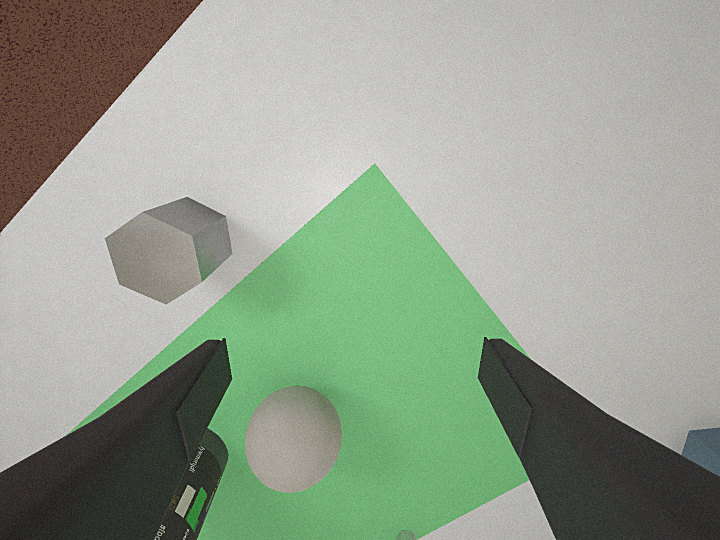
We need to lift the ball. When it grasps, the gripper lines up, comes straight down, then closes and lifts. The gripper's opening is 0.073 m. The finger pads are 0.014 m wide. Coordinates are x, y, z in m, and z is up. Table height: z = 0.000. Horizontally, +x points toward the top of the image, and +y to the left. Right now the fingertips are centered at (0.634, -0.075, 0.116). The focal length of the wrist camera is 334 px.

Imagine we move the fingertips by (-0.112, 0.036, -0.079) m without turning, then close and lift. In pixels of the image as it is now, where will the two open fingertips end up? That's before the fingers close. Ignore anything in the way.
(241, 431) and (357, 431)

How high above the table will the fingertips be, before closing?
0.038 m

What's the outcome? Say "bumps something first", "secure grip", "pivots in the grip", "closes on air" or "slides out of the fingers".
secure grip

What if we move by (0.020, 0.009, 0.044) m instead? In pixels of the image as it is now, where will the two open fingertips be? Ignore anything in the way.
(40, 426) and (541, 423)

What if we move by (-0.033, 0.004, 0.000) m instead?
(231, 444) and (455, 442)

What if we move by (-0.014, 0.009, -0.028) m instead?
(236, 346) and (427, 345)

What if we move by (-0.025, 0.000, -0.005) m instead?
(245, 412) and (465, 410)

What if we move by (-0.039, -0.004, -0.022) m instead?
(273, 407) and (459, 405)

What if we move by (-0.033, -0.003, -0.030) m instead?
(274, 382) and (452, 381)
